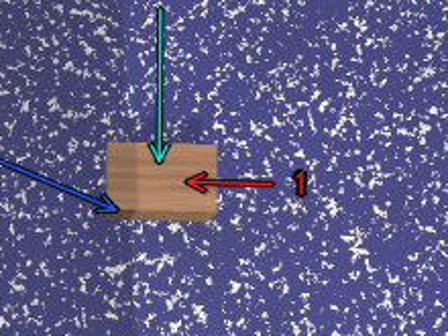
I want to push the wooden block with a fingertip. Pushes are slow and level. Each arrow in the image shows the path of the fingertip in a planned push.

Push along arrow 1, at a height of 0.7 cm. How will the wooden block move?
It slides along with almost no turn.

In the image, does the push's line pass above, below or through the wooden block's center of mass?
Through it

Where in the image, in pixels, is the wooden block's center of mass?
(159, 182)

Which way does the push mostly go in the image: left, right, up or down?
left

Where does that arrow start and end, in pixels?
From (272, 184) to (188, 182)
